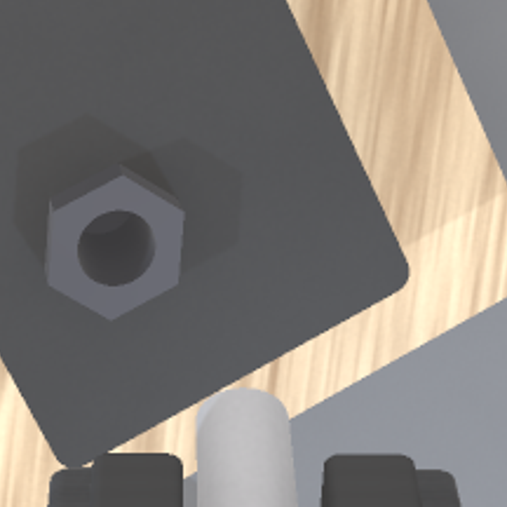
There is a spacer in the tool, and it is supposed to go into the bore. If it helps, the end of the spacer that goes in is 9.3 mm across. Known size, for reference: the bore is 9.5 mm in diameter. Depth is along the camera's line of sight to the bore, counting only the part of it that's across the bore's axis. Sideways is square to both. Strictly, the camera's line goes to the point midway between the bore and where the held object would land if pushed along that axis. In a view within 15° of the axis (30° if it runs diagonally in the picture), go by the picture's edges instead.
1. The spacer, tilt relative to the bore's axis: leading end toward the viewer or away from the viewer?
Toward
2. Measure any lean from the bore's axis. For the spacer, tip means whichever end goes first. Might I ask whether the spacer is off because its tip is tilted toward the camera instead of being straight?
Yes
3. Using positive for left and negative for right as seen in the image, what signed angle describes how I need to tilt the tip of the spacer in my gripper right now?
16°
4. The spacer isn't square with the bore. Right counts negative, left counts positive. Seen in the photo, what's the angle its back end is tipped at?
16°
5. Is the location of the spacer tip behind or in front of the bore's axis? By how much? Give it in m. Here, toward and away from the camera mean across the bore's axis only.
0.0089 m behind
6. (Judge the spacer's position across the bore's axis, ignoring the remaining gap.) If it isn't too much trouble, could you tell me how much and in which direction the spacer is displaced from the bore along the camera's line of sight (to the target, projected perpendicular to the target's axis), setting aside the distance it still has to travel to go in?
8.9 mm away from the camera
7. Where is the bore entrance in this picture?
(116, 248)
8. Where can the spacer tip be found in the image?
(242, 420)
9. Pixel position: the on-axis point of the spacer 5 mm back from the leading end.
(244, 464)
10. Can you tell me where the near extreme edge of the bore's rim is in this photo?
(102, 213)
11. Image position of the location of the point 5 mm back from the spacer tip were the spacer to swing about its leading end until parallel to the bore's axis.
(254, 449)
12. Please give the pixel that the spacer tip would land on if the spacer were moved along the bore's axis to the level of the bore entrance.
(186, 292)
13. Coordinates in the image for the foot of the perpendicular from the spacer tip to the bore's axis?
(158, 369)
